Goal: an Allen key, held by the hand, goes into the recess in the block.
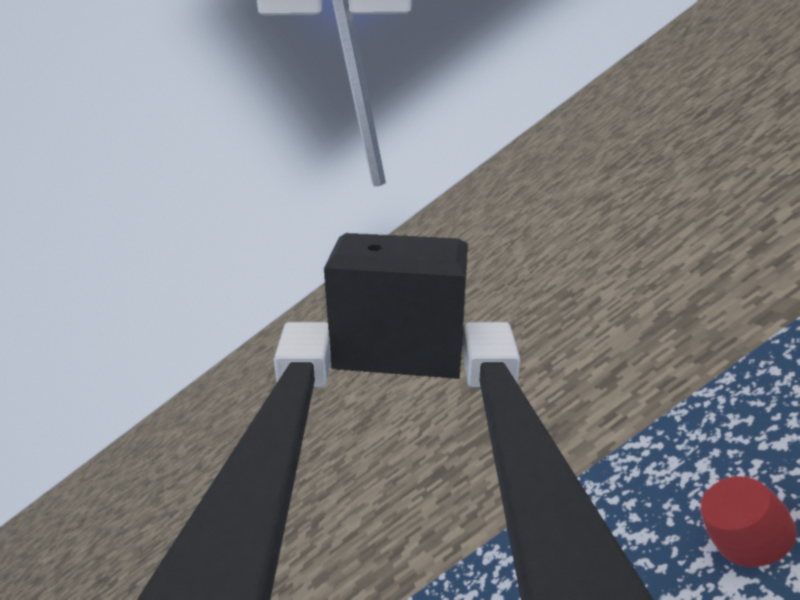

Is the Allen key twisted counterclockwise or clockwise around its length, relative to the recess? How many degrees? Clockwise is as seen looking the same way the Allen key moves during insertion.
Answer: Hard to tell from this view: somewhere between 15 degrees clockwise and 16 degrees counterclockwise. I'd look again from closer, or from another side.

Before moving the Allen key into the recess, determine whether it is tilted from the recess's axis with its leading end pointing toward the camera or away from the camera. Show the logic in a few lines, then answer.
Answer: If it were straight, the Allen key would be seen about 69° from end-on
It's seen about 71° from end-on
Its back end leans 71 - 69 = 2° away from the camera, so its leading end points toward the camera
Answer: toward

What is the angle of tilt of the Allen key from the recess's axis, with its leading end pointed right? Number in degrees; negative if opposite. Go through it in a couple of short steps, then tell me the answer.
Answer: Leading end at (379, 184)
30 mm back along its center line: (346, 27)
If it were straight, that would be at (375, 25)
The difference has a component of 29.0 px left
At about 5.56 px/mm, that's 29.0 / 5.56 = 5.2 mm
Its back end leans asin(5.2 / 30) = 10° that way, so its leading end points right
Answer: 10

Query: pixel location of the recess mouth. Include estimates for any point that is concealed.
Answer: (374, 247)

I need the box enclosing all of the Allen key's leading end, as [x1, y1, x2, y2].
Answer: [372, 181, 386, 186]

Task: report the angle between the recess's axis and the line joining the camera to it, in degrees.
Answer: 64 degrees

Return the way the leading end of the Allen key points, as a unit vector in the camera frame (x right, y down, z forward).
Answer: [0.18, 0.85, 0.49]

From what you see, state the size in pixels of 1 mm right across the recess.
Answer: 4.6

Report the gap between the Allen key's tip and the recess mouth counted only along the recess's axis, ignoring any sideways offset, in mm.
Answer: 14.6 mm

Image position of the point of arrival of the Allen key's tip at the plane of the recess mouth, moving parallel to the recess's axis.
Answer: (380, 248)
